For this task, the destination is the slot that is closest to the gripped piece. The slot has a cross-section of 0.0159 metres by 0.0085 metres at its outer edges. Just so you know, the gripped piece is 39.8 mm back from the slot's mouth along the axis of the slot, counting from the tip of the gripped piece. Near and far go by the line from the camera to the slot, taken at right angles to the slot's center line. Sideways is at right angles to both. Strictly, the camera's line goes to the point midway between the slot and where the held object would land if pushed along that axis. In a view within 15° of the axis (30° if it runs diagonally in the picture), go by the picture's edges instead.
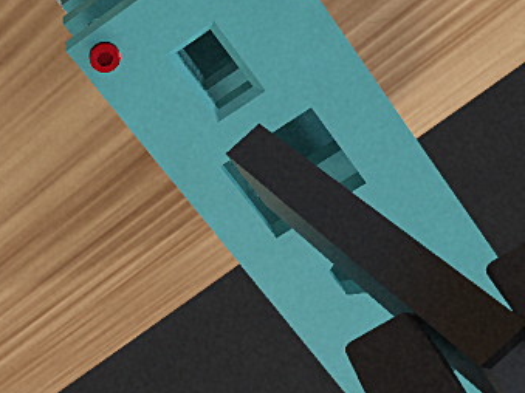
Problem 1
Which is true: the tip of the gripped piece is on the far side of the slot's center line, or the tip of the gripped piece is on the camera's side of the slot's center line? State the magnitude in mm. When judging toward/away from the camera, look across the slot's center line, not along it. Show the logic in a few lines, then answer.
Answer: Tip at (260, 163), slot at (215, 72)
Gap along the axis ≈ 39.8 mm
Pushed straight in, it lands at (215, 71)
Its miss has a component of 1.3 px towards the camera
Scale that way ≈ 4.49 px/mm
Offset = 1.3 / 4.49 = 0.3 mm
=> Camera's side, 0.3 mm

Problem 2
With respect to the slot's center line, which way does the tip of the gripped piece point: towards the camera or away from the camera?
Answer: Towards

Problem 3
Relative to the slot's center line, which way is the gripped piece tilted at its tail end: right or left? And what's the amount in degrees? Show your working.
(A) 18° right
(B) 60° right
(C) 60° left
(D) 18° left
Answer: Tip at (260, 163)
50 mm back along its center line: (501, 358)
If it were straight, that would be at (360, 367)
The difference has a component of 135.1 px right
At about 8.93 px/mm, that's 135.1 / 8.93 = 15.1 mm
Its tail end leans asin(15.1 / 50) = 18° that way, so its tip points left
=> A

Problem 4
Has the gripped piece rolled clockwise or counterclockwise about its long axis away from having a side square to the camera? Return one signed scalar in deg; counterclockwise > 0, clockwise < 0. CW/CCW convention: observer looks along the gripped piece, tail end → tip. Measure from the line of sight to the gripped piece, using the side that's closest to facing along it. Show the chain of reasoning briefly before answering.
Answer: Across its tip, its midline runs from (246, 175) to (273, 151)
Square to the camera, that would run from (248, 177) to (271, 149)
So it's rolled about 10° clockwise
=> -10
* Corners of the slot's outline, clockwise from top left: (176, 56), (211, 31), (254, 89), (220, 112)
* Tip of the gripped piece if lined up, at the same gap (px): (261, 164)
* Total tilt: 21°
